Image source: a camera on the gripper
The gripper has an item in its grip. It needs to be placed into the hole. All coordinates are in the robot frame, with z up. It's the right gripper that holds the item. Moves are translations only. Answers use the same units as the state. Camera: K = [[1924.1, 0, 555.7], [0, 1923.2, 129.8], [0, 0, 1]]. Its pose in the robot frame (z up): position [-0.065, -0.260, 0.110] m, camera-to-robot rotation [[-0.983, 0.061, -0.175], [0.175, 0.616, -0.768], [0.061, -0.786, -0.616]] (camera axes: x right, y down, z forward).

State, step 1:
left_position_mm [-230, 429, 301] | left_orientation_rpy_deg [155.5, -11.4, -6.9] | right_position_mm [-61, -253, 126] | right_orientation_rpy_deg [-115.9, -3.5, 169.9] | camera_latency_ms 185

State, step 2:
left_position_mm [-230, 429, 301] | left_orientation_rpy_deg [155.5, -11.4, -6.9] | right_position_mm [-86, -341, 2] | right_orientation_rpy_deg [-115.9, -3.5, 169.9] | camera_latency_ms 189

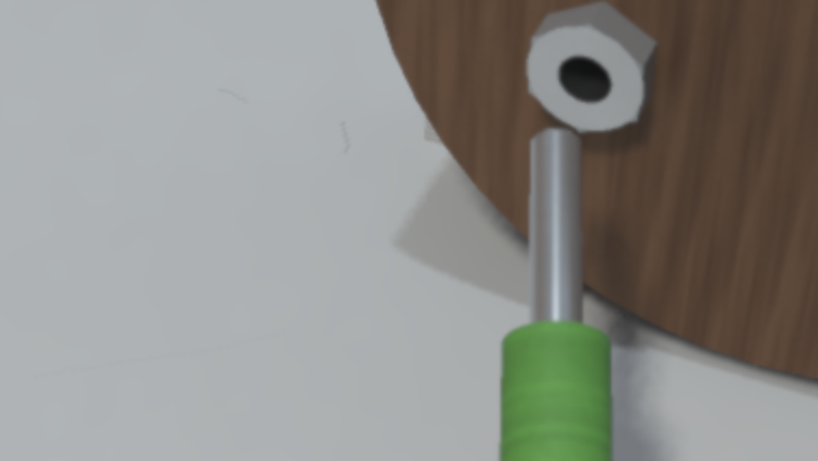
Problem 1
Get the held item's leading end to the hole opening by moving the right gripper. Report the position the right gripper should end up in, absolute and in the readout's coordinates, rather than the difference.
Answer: [-90, -350, 1]
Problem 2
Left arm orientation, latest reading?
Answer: [155.5, -11.4, -6.9]
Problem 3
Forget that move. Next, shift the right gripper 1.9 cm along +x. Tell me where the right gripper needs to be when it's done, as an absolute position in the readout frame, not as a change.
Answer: [-67, -341, 2]
